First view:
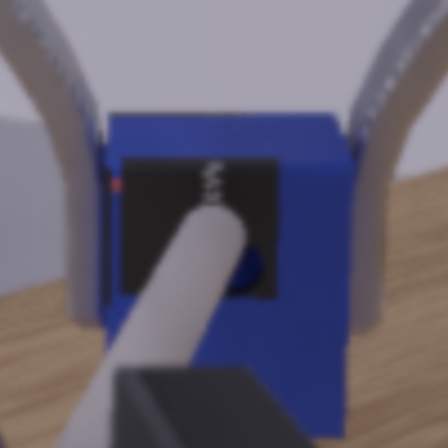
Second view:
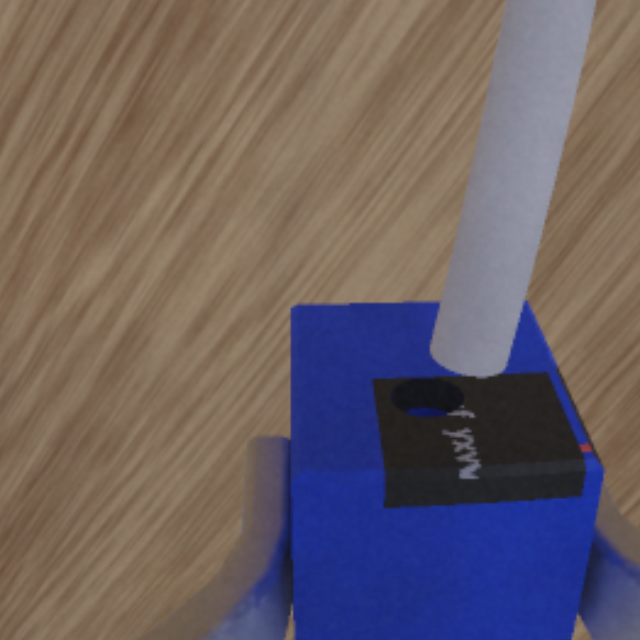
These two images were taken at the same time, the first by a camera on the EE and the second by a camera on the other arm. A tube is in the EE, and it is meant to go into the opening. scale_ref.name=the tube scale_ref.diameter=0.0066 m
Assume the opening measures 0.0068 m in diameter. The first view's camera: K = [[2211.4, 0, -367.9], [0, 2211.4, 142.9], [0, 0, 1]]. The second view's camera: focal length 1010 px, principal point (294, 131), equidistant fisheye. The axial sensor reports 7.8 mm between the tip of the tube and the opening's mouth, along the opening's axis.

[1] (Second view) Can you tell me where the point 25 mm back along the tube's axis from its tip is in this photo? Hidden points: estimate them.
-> (537, 67)
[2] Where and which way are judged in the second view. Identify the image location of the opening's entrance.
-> (427, 396)
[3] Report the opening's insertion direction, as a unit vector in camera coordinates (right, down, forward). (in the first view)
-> [0.22, -0.25, 0.94]
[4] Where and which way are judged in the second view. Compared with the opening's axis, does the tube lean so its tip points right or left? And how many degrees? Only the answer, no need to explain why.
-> left, 9°
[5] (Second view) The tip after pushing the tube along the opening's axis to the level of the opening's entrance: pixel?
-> (462, 432)
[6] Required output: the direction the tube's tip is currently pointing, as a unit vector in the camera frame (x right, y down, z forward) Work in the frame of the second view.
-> [-0.15, 0.94, 0.31]
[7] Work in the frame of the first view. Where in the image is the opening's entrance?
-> (232, 268)
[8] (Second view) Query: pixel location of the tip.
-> (468, 355)
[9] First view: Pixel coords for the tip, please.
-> (212, 235)
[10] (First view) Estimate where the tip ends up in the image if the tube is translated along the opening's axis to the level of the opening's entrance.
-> (211, 215)
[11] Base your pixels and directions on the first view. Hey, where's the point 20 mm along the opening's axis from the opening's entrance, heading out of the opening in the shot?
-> (238, 328)
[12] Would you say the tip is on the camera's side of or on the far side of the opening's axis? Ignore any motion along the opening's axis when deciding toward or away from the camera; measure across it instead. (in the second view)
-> camera's side
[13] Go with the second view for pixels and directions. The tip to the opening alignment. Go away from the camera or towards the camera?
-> away
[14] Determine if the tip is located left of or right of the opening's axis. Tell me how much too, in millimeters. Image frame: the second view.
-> right, 3.3 mm
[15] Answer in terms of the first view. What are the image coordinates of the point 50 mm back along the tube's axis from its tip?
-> (131, 391)
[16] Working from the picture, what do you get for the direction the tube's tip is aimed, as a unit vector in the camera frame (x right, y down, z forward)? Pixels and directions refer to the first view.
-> [0.38, -0.23, 0.90]
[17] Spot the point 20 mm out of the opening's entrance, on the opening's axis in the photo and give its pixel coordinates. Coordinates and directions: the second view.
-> (437, 193)
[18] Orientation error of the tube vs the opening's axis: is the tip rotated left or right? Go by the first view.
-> right
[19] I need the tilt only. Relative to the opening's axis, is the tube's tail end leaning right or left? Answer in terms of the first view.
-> left
